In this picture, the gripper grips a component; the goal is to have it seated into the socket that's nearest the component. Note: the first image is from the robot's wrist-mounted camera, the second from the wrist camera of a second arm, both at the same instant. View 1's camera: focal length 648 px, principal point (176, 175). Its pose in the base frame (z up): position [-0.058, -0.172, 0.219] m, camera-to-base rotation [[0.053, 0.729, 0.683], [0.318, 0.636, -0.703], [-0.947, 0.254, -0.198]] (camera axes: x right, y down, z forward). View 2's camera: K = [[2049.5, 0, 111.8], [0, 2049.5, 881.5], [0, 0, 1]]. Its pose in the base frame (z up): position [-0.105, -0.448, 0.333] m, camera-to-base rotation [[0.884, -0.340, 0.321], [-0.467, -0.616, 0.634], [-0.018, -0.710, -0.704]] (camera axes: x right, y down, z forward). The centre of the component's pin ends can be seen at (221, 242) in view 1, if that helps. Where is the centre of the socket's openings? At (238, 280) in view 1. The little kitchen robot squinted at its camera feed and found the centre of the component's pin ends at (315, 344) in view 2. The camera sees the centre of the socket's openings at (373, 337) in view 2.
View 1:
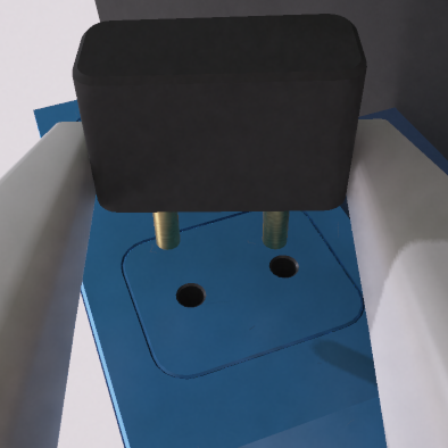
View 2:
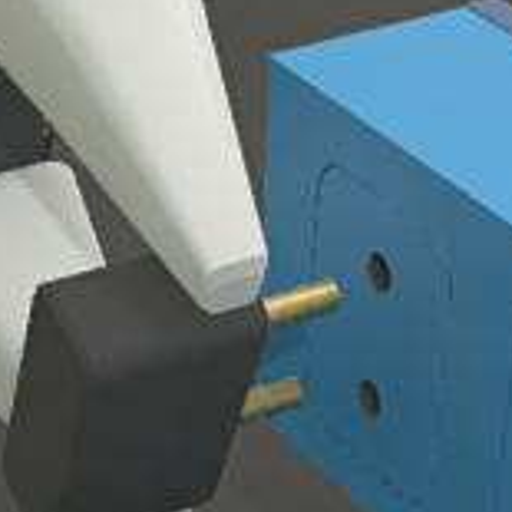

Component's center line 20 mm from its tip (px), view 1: (219, 158)
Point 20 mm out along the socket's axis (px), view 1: (239, 207)
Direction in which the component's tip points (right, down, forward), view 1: [0.06, 0.73, 0.68]
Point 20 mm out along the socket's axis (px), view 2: (247, 375)
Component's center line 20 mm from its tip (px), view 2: (184, 383)
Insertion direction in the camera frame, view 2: [0.88, -0.34, 0.32]
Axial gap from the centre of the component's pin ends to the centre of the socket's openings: 10.5 mm
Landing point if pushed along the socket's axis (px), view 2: (381, 324)
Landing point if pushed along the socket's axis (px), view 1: (221, 278)
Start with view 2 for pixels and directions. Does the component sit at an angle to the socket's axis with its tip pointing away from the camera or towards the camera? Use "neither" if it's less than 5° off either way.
neither
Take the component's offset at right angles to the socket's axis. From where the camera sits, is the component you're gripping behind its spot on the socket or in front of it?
In front
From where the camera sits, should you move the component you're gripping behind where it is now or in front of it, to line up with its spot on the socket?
Behind
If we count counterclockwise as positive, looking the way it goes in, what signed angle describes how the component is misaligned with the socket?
-21°
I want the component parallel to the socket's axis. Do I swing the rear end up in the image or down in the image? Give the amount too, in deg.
0°
